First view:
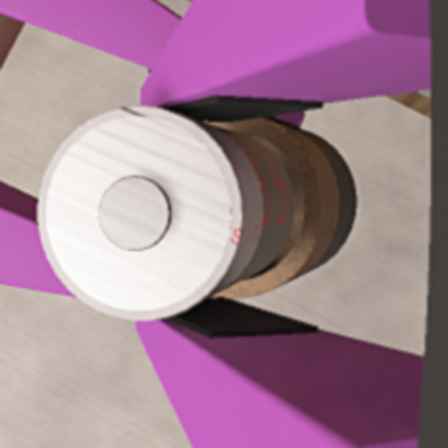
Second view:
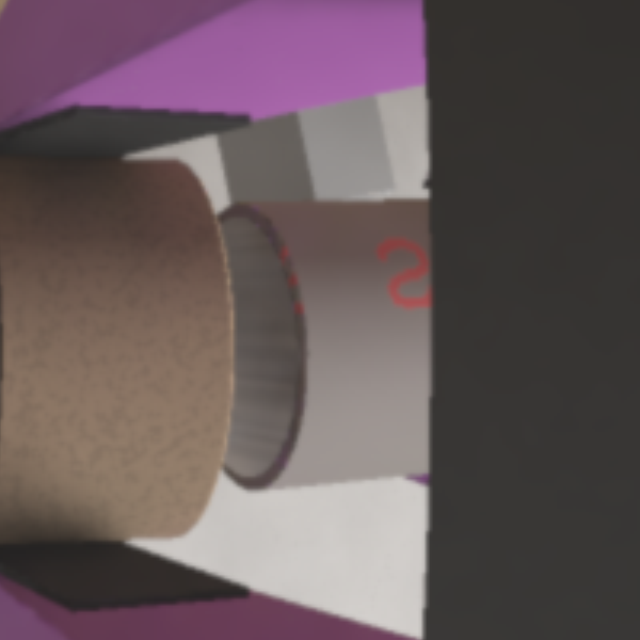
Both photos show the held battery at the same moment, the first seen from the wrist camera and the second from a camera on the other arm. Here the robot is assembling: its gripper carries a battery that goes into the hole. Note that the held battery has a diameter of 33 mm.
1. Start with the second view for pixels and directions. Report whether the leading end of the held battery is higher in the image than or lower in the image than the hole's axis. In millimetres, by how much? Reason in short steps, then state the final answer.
Tip at [239, 347], hole at [172, 348]
Gap along the axis ≈ 8.1 mm
Pushed straight in, it lands at [172, 347]
Its miss has a component of 0.5 px up in the image
Scale that way ≈ 8.9 px/mm
Offset = 0.5 / 8.9 = 0.1 mm
Answer: Higher, 0.1 mm

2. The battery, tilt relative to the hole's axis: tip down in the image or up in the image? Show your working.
Tip at [239, 347]
20 mm back along its center line: [390, 337]
If it were straight, that would be at [397, 345]
The difference has a component of 7.8 px up in the image
At about 8.46 px/mm, that's 7.8 / 8.46 = 0.9 mm
Its rear end leans asin(0.9 / 20) = 3° that way, so its tip points down in the image
Answer: Down

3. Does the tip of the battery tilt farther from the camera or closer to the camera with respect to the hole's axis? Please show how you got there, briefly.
Tip at [239, 347]
20 mm back along its center line: [390, 337]
If it were straight, that would be at [397, 345]
The difference has a component of 5.6 px farther from the camera
At about 3.61 px/mm, that's 5.6 / 3.61 = 1.6 mm
Its rear end leans asin(1.6 / 20) = 5° that way, so its tip points closer to the camera
Answer: Closer
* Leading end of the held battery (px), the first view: [220, 207]
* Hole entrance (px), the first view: [230, 206]
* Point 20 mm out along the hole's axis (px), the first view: [202, 208]
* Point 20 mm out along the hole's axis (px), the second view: [335, 346]
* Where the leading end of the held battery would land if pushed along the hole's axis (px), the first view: [230, 206]

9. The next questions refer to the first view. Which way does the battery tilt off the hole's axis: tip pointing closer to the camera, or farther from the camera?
Farther

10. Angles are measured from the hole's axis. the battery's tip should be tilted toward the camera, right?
yes
